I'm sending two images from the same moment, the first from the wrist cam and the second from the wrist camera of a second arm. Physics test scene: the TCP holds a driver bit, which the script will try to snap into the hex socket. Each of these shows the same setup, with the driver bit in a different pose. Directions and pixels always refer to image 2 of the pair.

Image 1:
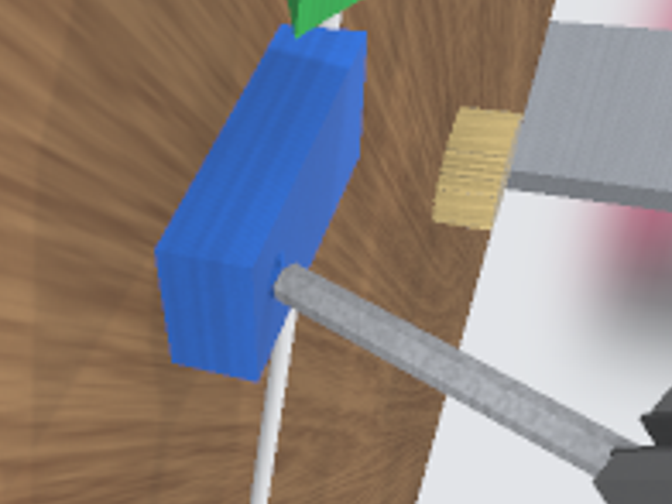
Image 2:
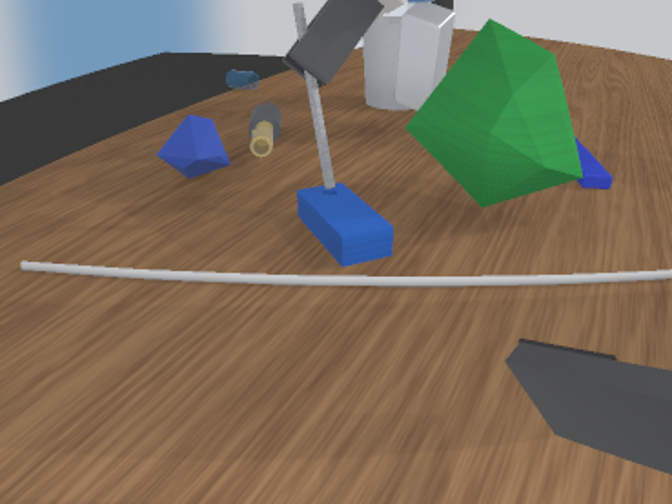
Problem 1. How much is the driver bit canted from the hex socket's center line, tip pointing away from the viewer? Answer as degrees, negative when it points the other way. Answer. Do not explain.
-18.5
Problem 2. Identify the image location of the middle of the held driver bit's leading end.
[330, 188]
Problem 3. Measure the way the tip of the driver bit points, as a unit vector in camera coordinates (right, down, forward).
[0.17, 0.97, 0.16]

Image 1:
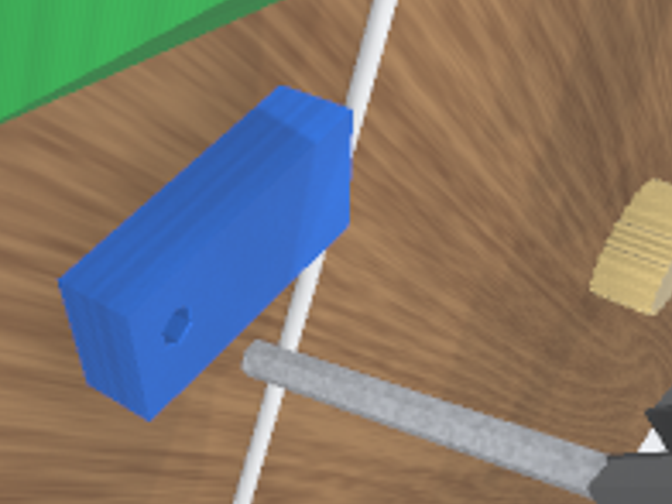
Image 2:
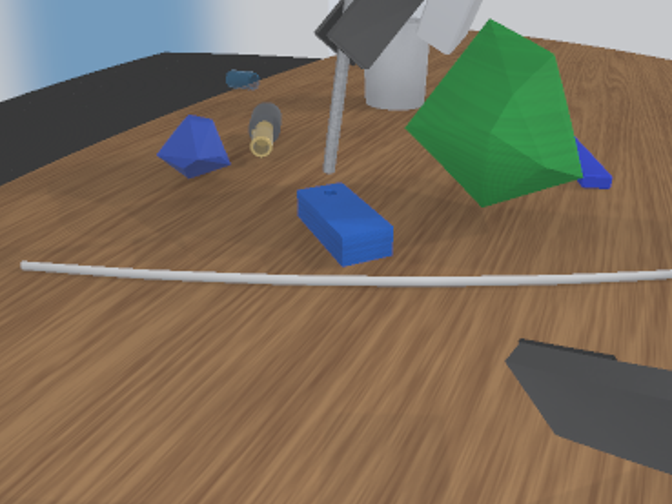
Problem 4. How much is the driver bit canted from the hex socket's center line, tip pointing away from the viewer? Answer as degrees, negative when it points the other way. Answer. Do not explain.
+2.2
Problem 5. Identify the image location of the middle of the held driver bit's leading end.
[328, 171]
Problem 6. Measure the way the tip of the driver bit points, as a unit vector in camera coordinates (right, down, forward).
[-0.12, 0.86, 0.49]

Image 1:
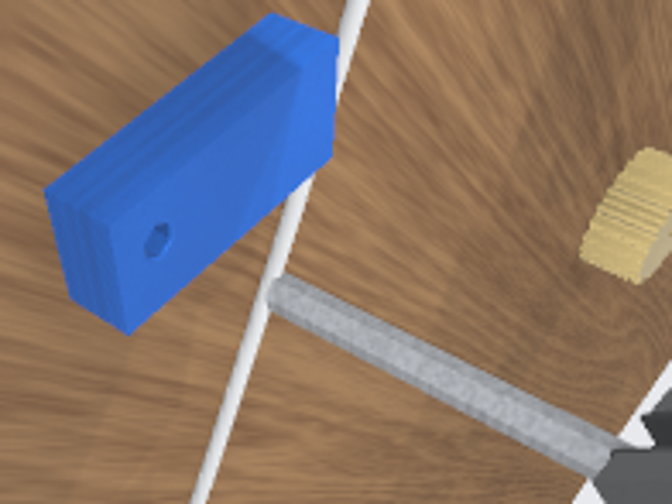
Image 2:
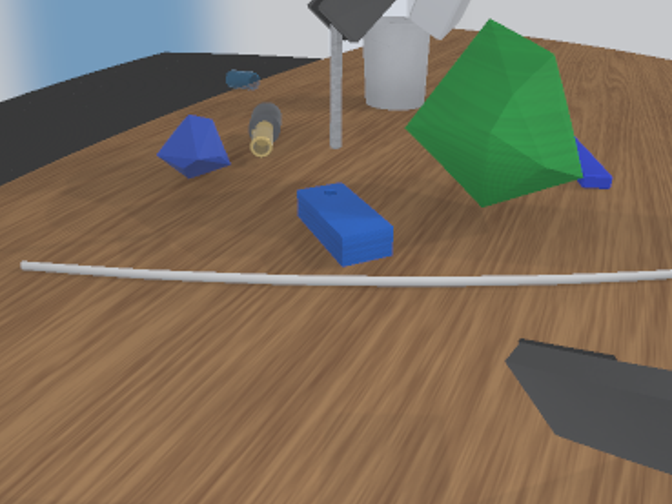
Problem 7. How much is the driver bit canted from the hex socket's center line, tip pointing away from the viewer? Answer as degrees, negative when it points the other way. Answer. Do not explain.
+1.4
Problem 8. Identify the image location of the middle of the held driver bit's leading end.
[335, 147]
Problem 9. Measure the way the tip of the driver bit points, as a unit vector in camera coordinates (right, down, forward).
[0.00, 0.87, 0.49]

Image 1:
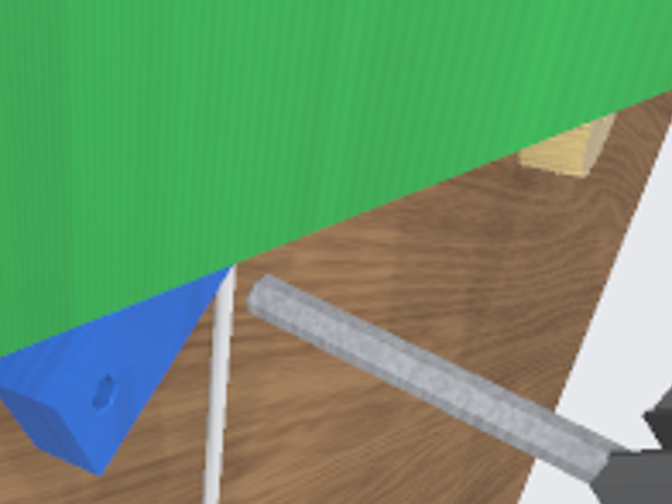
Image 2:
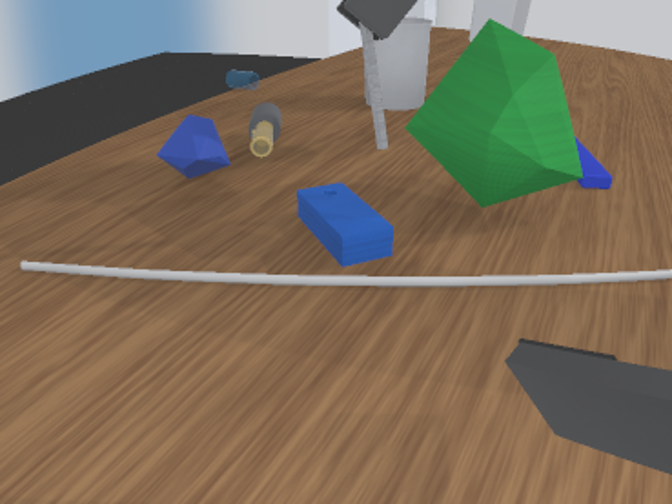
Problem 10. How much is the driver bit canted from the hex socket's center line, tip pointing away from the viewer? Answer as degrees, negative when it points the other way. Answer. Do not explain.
-2.5
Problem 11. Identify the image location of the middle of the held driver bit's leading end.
[382, 148]
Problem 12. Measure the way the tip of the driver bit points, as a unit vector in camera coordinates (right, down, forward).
[0.16, 0.90, 0.41]

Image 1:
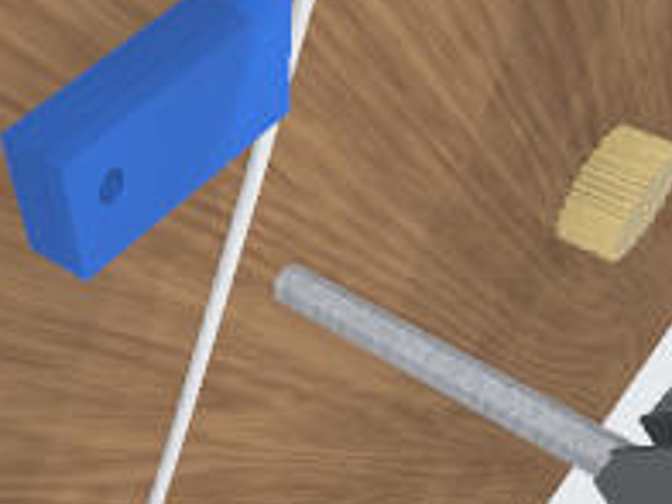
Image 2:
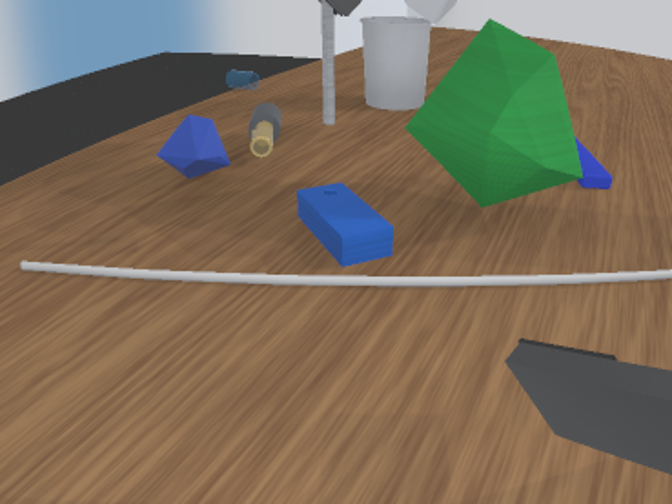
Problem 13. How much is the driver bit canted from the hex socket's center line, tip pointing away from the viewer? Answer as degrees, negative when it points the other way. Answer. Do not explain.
0.0
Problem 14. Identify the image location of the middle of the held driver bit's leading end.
[329, 123]
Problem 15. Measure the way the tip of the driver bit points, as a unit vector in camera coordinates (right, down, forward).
[0.01, 0.88, 0.47]

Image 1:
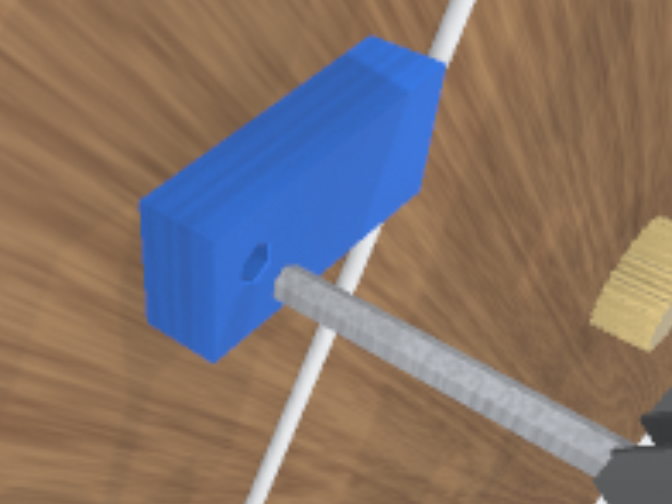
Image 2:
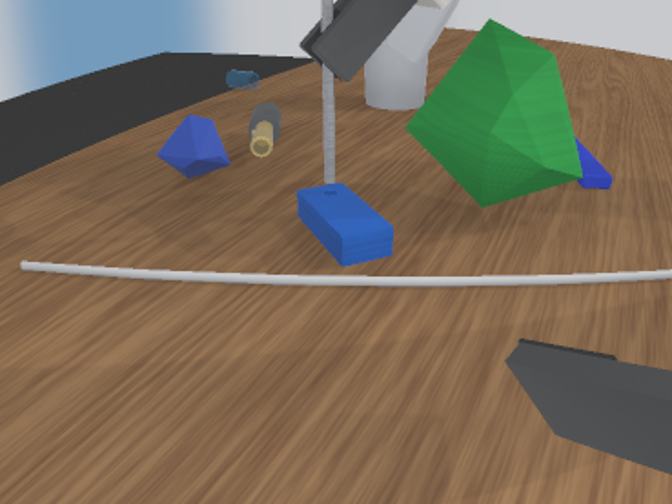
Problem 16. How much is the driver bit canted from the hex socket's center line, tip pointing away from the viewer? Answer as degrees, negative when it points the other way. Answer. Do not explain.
0.0
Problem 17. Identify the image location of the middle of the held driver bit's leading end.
[329, 182]
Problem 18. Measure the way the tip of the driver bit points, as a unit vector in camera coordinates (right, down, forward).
[0.01, 0.88, 0.47]
